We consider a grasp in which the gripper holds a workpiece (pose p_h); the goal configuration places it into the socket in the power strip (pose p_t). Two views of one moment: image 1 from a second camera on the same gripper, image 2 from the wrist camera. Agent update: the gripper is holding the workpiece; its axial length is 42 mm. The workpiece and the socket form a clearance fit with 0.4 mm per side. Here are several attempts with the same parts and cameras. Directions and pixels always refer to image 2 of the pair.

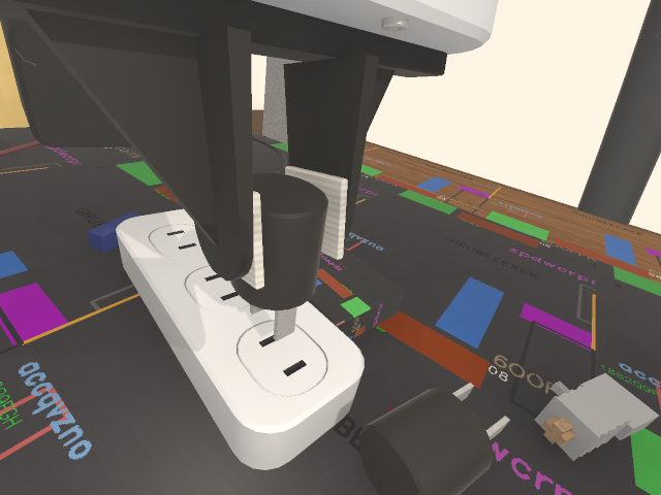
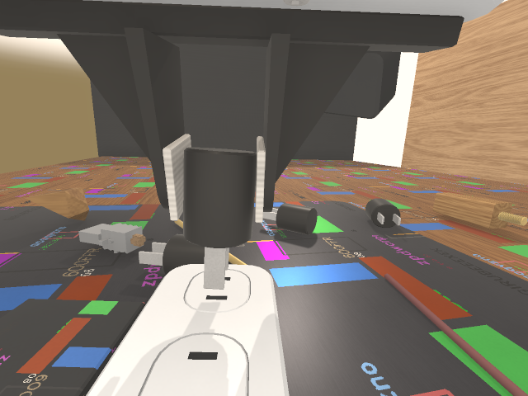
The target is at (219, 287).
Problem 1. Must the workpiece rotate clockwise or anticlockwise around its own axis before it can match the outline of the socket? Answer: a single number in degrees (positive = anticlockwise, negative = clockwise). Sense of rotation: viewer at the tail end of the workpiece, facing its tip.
0.0
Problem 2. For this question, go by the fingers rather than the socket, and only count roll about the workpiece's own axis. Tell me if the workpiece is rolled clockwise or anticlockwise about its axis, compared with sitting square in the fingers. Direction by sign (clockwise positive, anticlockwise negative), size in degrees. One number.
0.0
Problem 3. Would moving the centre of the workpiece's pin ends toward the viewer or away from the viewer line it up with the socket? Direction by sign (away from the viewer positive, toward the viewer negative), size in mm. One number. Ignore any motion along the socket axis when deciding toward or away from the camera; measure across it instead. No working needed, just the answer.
6.4
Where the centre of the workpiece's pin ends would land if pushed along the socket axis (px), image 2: (216, 297)
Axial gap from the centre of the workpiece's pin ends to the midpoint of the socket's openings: 7.5 mm

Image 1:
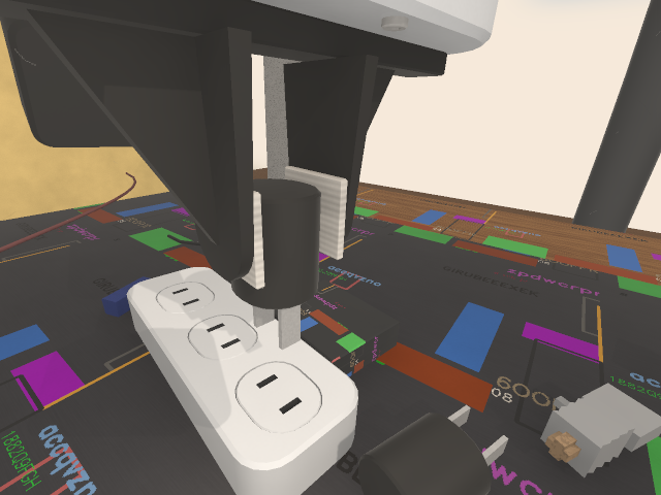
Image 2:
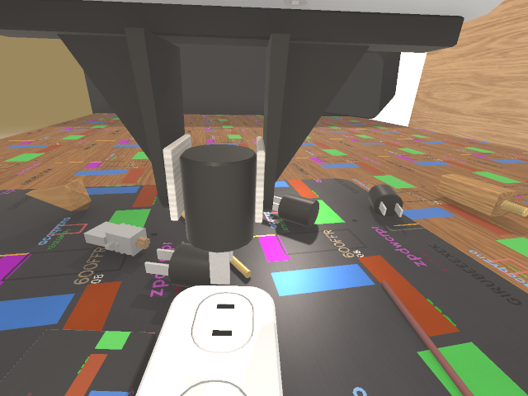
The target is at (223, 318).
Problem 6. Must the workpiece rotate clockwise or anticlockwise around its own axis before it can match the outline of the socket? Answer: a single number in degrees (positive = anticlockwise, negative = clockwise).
0.0
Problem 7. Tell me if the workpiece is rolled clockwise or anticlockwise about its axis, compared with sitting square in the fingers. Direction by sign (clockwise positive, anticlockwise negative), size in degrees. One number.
0.0
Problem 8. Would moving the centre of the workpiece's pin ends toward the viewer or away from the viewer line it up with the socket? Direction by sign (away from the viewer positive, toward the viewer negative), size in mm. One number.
0.0
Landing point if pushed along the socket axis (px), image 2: (223, 318)
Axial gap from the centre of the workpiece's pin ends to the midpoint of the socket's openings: 23.0 mm

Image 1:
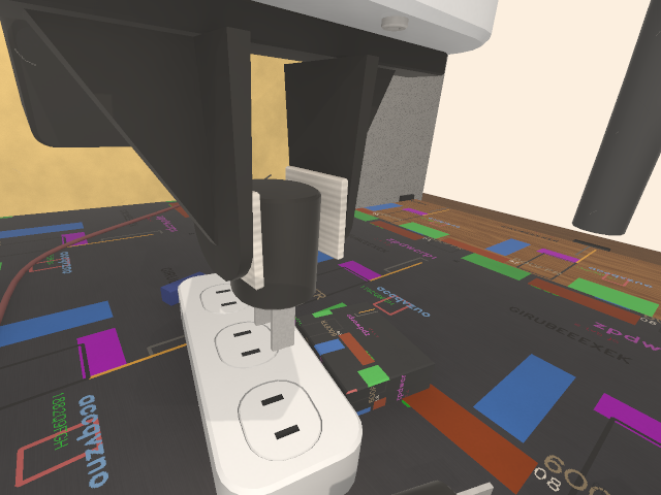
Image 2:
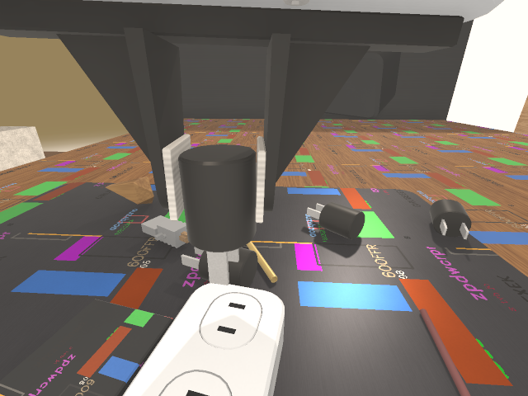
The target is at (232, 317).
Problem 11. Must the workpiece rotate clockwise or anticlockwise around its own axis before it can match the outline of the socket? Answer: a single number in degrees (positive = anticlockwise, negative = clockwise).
-3.3
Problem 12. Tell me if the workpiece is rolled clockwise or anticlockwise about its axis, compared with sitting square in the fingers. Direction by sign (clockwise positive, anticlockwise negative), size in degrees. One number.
11.8
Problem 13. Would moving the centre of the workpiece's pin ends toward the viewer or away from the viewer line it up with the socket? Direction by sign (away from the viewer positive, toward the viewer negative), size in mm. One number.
4.6
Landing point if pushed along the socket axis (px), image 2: (228, 326)
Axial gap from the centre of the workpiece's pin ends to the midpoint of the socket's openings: 26.8 mm

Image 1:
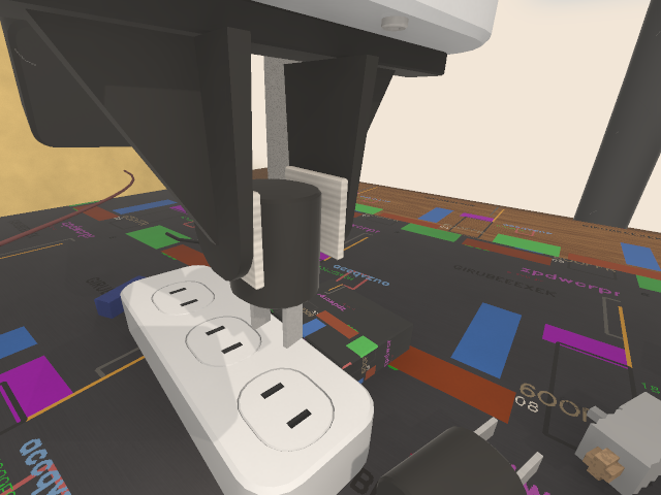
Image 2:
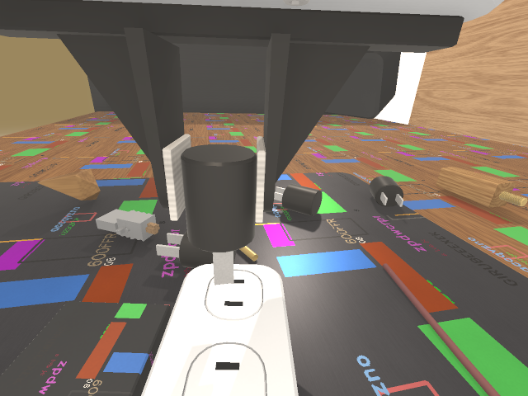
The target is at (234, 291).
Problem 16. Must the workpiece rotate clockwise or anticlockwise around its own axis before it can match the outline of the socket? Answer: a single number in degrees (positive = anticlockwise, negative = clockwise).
-10.4
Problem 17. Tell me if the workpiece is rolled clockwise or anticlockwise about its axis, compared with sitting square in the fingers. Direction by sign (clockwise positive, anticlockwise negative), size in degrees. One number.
-10.4
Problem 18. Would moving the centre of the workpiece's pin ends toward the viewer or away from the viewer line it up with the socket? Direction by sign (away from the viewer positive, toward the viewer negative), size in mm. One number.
8.4
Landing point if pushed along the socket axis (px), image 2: (223, 308)
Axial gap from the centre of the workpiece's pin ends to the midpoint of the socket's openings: 17.6 mm

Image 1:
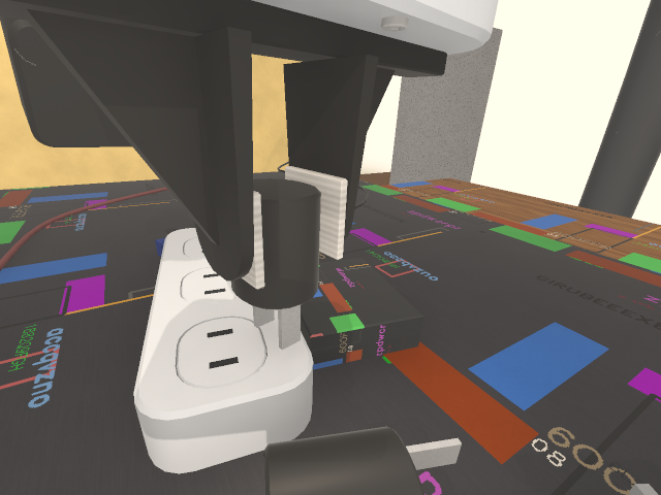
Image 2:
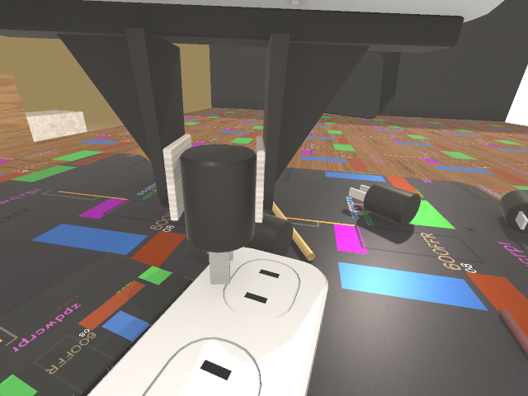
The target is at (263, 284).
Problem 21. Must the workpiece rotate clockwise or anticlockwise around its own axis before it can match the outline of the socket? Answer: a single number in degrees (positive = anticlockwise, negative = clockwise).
-22.3
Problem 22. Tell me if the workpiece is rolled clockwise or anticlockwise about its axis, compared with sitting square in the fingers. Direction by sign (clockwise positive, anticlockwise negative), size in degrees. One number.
0.0
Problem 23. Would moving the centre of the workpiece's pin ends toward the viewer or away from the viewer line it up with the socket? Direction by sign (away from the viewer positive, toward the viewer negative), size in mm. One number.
-6.2
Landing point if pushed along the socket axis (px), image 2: (222, 273)
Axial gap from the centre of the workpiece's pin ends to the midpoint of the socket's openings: 0.9 mm

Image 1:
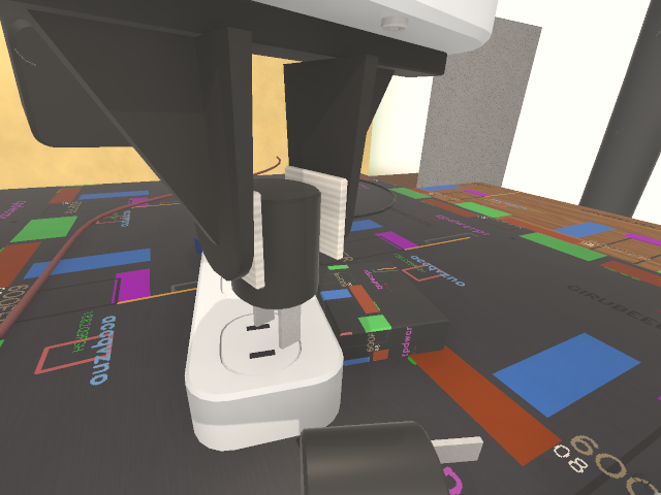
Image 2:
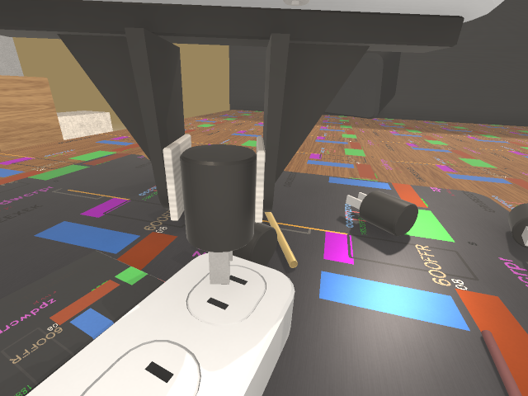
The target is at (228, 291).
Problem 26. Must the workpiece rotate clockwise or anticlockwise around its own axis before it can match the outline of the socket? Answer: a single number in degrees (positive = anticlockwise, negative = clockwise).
-26.8
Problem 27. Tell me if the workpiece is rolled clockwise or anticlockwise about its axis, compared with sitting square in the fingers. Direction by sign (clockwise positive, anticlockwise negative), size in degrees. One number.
0.0
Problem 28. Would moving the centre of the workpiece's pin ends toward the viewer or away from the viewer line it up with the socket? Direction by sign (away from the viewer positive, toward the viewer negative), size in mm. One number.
-5.3
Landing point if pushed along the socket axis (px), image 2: (222, 280)
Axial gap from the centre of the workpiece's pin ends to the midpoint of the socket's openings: 4.2 mm
